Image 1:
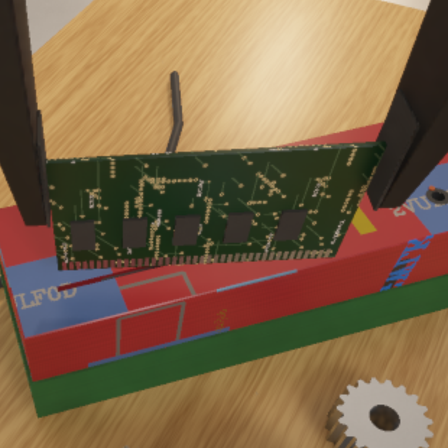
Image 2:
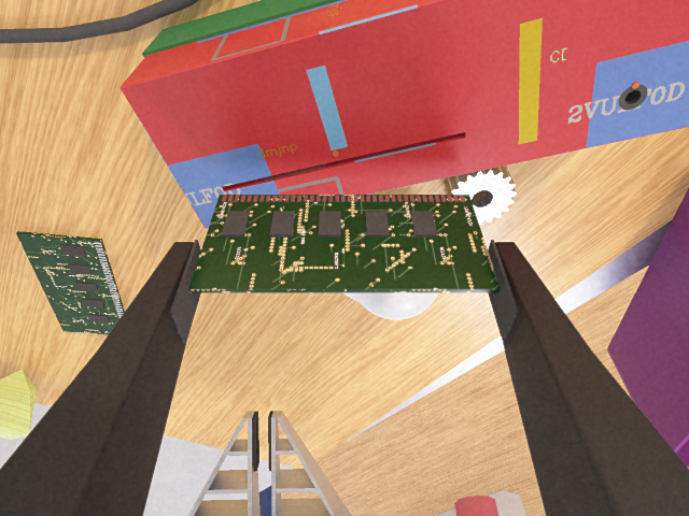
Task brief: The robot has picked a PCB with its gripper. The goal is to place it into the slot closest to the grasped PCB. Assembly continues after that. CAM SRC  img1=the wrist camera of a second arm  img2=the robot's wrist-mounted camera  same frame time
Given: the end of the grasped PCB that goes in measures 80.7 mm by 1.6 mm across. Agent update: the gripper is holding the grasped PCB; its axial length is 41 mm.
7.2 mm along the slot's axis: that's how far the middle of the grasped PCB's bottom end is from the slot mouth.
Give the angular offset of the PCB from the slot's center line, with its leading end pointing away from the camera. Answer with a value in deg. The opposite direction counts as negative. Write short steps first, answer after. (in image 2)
If it were straight, the PCB would be seen about 36° from end-on
It's seen about 37° from end-on
Its rear end leans 37 - 36 = 1° further from the camera, so its leading end points nearer to the camera
Answer: -1

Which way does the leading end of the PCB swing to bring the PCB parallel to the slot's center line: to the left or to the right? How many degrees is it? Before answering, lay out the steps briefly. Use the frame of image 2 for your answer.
Leading end at (344, 196)
30 mm back along its center line: (344, 261)
If it were straight, that would be at (345, 260)
The difference has a component of 0.8 px to the left
At about 3.61 px/mm, that's 0.8 / 3.61 = 0.2 mm
Its rear end leans asin(0.2 / 30) = 0° that way
Answer: 0 deg

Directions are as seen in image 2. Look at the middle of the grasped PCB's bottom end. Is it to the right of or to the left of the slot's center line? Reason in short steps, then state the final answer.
Leading end at (344, 196), slot at (338, 163)
Gap along the axis ≈ 7.2 mm
Pushed straight in, it lands at (344, 183)
Its miss has a component of 5.6 px to the right
Scale that way ≈ 3.03 px/mm
Offset = 5.6 / 3.03 = 1.8 mm
Answer: right

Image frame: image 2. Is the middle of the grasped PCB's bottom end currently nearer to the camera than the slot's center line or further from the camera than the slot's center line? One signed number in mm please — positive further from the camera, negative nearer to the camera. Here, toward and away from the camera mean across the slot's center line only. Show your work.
Image 2: leading end at (344, 196), slot at (338, 163)
Image 1: leading end at (195, 262), slot at (183, 258)
Let g be the gap along the axis, d the offset away from image 2's camera, and s the offset to the right in image 2
s ≈ 1.8 mm
In image 2 it looks 10.4 mm out along the axis: 0.53 g + 0.85 d - 0.01 s = 10.4
In image 1 it looks -0.7 mm out along the axis: 0.66 g - 0.73 d + 0.17 s = -0.7
Solving: g = 7.1 mm, d = 7.8 mm
Answer: 7.8

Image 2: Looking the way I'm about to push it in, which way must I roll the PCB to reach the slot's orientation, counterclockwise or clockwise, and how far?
Counterclockwise, 14°.

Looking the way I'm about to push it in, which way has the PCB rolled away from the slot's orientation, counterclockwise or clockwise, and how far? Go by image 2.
Clockwise, 14°.

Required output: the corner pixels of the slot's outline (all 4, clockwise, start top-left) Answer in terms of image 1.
(61, 285), (297, 228), (300, 232), (62, 290)

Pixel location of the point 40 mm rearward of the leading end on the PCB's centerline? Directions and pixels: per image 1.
(213, 155)

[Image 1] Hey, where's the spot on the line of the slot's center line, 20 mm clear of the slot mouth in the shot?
(190, 212)

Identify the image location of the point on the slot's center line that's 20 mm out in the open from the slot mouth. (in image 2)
(338, 200)

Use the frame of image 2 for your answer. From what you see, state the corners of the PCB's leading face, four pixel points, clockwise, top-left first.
(225, 194), (463, 194), (462, 198), (226, 198)

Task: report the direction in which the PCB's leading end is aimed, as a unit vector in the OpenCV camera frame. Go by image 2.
[0.00, -0.70, 0.71]

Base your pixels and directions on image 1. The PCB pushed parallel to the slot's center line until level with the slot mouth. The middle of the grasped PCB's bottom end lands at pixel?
(192, 278)
